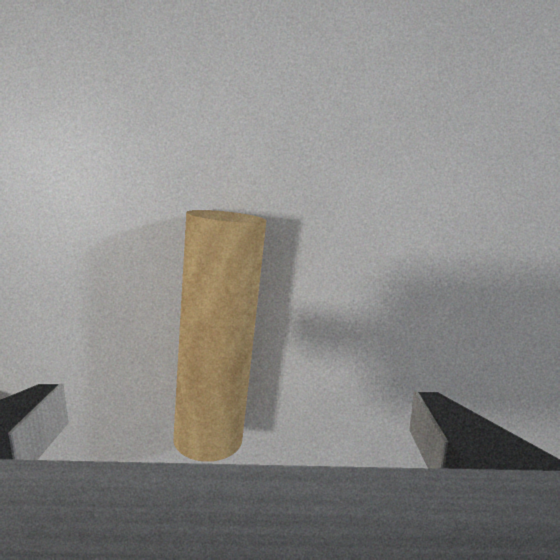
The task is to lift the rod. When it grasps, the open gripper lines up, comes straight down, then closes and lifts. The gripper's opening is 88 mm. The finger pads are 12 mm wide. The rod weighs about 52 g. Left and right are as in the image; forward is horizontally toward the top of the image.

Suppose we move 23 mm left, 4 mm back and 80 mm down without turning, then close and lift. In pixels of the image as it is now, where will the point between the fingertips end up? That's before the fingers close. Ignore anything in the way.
(206, 313)

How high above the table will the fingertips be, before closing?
10 mm

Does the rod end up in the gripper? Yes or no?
Yes
